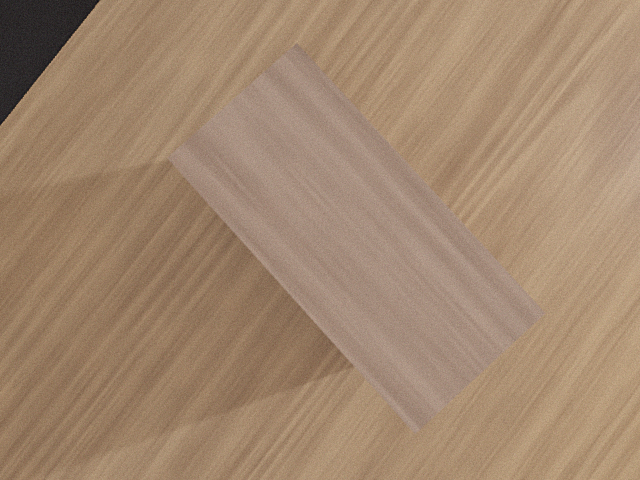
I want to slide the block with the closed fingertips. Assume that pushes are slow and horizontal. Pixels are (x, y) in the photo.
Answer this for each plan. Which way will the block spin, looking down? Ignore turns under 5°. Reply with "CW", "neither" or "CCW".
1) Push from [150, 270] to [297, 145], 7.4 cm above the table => CW
